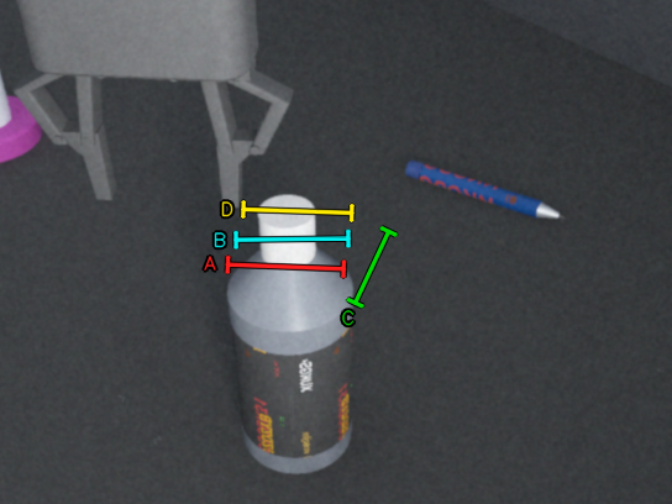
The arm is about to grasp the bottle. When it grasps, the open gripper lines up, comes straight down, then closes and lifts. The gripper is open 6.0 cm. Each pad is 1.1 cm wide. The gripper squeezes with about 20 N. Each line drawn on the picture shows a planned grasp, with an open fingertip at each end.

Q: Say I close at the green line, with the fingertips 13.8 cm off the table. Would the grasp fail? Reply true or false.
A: true
